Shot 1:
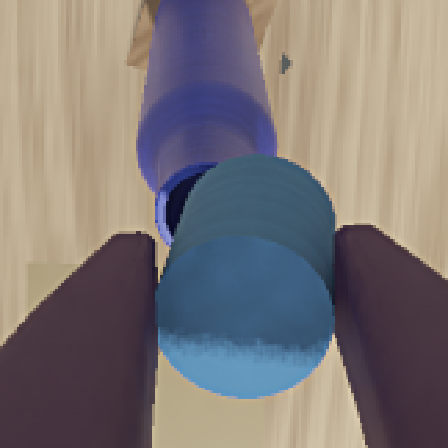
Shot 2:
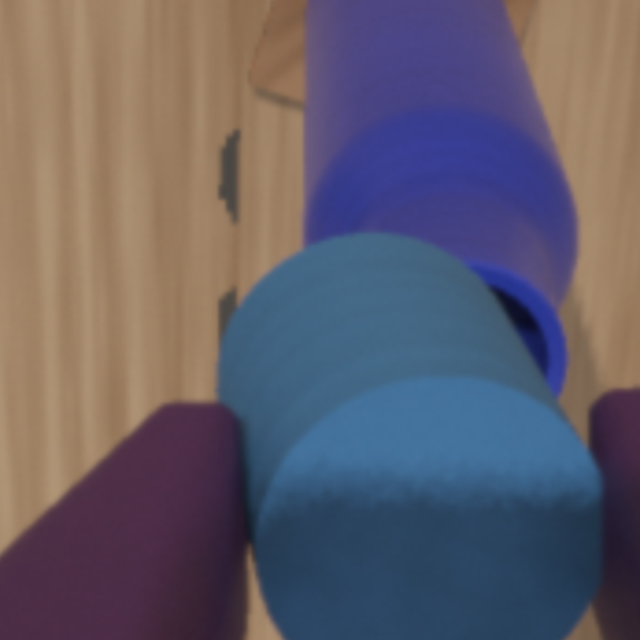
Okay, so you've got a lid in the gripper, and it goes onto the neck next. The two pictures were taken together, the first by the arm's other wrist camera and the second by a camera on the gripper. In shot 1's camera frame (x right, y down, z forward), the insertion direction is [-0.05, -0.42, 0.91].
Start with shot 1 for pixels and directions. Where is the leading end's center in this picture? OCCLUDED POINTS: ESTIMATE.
[259, 225]
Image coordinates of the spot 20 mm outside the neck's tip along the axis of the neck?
[211, 286]
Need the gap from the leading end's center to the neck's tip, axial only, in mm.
3 mm
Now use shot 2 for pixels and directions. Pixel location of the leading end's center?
[366, 377]
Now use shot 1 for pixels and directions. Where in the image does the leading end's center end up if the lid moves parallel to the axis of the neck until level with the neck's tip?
[258, 216]
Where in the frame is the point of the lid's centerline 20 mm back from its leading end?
[245, 302]
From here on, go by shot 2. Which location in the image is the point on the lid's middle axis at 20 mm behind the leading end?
[421, 515]
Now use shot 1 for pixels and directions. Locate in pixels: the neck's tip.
[208, 213]
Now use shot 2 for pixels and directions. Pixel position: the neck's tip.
[461, 363]
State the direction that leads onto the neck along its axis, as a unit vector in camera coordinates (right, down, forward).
[-0.04, -0.40, 0.92]
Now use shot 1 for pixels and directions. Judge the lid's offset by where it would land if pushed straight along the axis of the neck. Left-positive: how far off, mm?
-6 mm
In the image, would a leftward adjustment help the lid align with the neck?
Yes
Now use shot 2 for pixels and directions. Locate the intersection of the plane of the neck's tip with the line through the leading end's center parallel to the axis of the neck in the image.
[365, 359]
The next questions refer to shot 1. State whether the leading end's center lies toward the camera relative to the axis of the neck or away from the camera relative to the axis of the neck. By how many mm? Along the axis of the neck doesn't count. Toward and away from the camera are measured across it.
away, 1 mm
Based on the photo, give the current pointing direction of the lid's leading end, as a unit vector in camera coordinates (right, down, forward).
[0.07, -0.42, 0.90]
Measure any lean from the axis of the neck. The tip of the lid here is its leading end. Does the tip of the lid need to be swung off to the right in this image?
No.
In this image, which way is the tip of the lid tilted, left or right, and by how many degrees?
Right, 7 degrees
